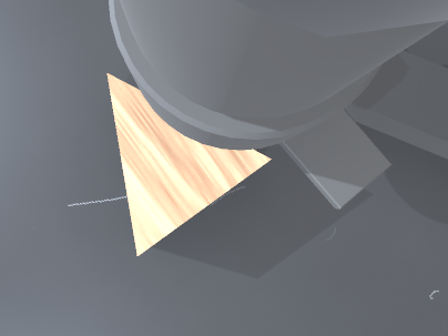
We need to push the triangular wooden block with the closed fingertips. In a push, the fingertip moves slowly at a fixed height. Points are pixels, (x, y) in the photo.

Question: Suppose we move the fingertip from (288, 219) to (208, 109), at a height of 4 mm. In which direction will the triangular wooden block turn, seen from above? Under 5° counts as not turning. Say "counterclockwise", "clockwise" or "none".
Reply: counterclockwise

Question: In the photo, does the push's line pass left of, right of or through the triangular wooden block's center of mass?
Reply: Right of it

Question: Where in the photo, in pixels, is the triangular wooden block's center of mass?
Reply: (173, 164)

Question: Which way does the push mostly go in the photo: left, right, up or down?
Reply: up
